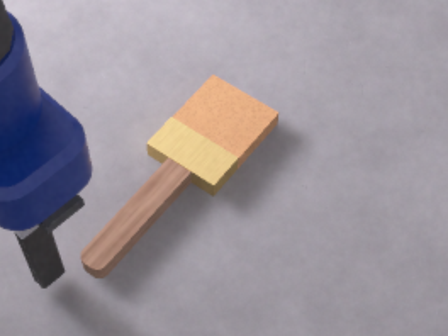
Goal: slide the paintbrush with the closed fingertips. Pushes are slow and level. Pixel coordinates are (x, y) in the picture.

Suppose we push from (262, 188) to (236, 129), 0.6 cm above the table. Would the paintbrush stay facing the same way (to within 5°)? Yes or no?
No
